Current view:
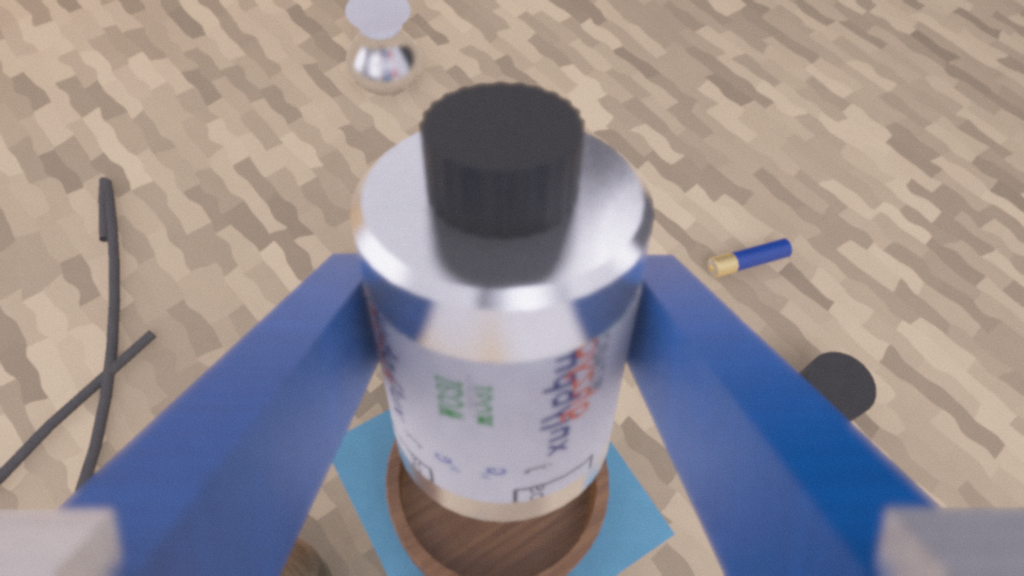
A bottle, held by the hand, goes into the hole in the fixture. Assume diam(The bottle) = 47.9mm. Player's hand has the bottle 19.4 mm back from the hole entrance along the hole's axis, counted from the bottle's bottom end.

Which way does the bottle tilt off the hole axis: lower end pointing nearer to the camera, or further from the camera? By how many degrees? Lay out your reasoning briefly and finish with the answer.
If it were straight, the bottle would be seen about 19° from end-on
It's seen about 33° from end-on
Its tail end leans 33 - 19 = 14° further from the camera, so its lower end points nearer to the camera
Answer: nearer, 14°

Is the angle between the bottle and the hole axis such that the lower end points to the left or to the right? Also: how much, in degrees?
right, 5°

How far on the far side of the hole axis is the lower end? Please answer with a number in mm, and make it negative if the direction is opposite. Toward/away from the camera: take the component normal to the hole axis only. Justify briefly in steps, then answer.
Lower end at (503, 425), hole at (498, 475)
Gap along the axis ≈ 19.4 mm
Pushed straight in, it lands at (499, 450)
Its miss has a component of 25.1 px further from the camera
Scale that way ≈ 3.98 px/mm
Offset = 25.1 / 3.98 = 6.3 mm
Answer: 6.3

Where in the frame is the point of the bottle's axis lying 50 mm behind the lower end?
(502, 265)

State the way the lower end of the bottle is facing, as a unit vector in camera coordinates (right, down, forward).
[-0.01, 0.70, 0.71]

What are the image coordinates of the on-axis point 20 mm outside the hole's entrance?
(502, 451)

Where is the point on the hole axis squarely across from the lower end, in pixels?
(502, 452)

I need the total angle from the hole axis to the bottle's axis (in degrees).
15°
